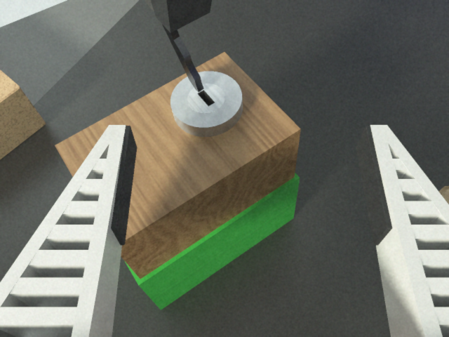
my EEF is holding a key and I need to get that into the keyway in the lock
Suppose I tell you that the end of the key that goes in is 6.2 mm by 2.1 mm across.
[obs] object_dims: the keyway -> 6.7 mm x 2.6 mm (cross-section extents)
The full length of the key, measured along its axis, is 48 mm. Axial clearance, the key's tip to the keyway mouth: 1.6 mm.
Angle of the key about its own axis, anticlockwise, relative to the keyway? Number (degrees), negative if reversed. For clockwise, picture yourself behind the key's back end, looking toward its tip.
0
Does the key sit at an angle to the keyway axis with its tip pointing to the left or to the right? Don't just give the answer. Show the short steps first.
Tip at (200, 89)
10 mm back along its center line: (187, 63)
If it were straight, that would be at (196, 67)
The difference has a component of 7.5 px to the left
At about 3.3 px/mm, that's 7.5 / 3.3 = 2.3 mm
Its back end leans asin(2.3 / 10) = 13° that way, so its tip points to the right
Final answer: Right
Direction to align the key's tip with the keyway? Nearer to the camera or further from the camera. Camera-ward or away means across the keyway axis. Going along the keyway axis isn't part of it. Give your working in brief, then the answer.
Tip at (200, 89), keyway at (206, 98)
Gap along the axis ≈ 1.6 mm
Pushed straight in, it lands at (200, 92)
Its miss has a component of 6.2 px further from the camera
Scale that way ≈ 2.39 px/mm
Offset = 6.2 / 2.39 = 2.6 mm
Final answer: Nearer
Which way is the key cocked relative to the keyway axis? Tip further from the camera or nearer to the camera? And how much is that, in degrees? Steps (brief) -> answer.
If it were straight, the key would be seen about 41° from end-on
It's seen about 58° from end-on
Its back end leans 58 - 41 = 17° further from the camera, so its tip points nearer to the camera
Final answer: Nearer, 17 degrees
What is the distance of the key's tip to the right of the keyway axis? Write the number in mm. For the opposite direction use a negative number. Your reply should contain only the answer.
-1.4
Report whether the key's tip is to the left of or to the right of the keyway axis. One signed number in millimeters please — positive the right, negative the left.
-1.4
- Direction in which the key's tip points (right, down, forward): [0.33, 0.66, 0.67]
